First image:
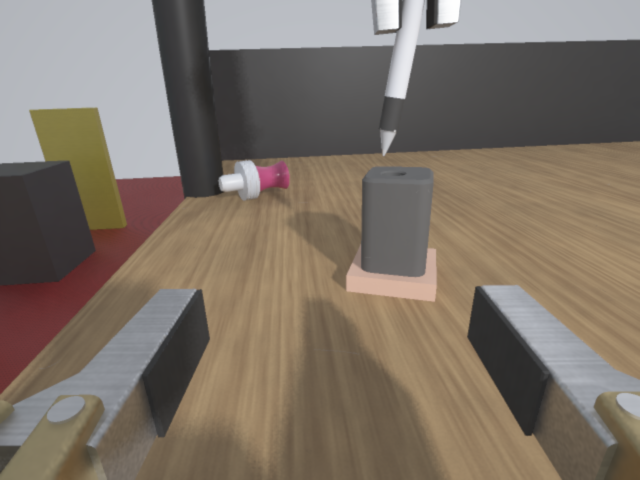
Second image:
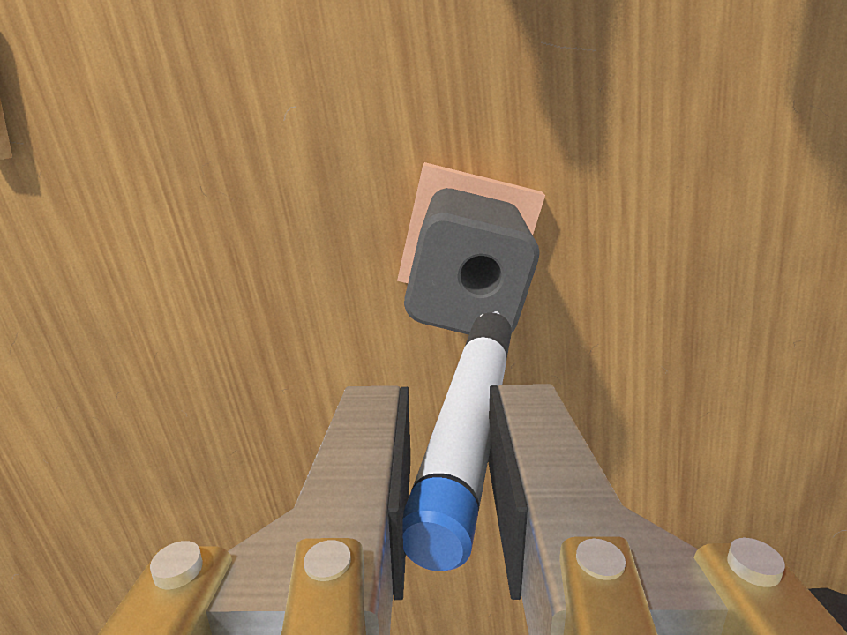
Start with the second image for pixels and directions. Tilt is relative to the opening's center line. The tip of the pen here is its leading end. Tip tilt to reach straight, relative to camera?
2° toward the camera.
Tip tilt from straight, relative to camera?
2° away from the camera.
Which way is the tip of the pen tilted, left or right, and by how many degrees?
Right, 9 degrees
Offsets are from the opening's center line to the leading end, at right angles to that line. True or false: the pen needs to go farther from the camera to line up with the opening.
False
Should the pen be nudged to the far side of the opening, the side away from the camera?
No
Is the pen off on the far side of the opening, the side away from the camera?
Yes
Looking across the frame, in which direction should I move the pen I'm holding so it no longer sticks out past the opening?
To the left.
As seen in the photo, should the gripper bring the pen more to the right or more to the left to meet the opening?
It should bring it more to the left.
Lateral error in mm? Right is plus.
3 mm
